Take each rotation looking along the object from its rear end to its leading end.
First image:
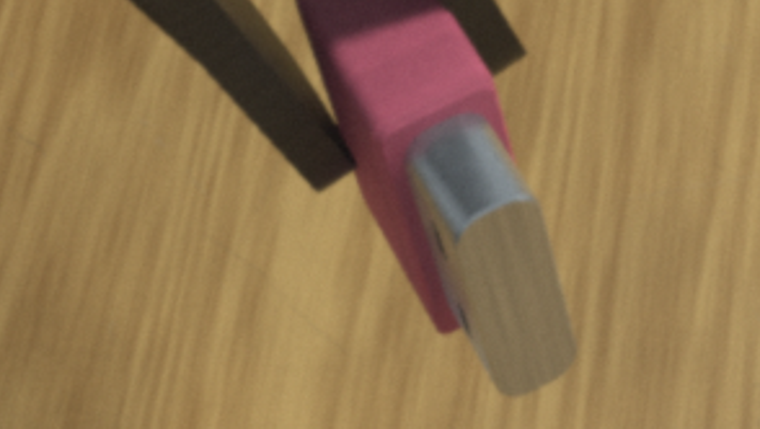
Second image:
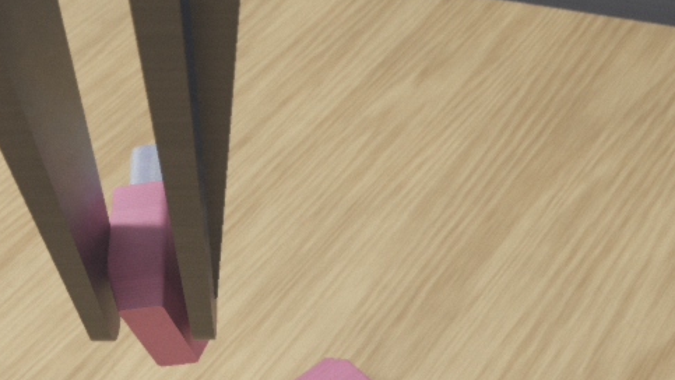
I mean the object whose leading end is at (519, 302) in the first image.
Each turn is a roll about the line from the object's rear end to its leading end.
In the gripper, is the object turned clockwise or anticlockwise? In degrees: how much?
anticlockwise, 12°
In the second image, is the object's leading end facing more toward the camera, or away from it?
away
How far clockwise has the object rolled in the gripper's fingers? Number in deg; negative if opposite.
-12
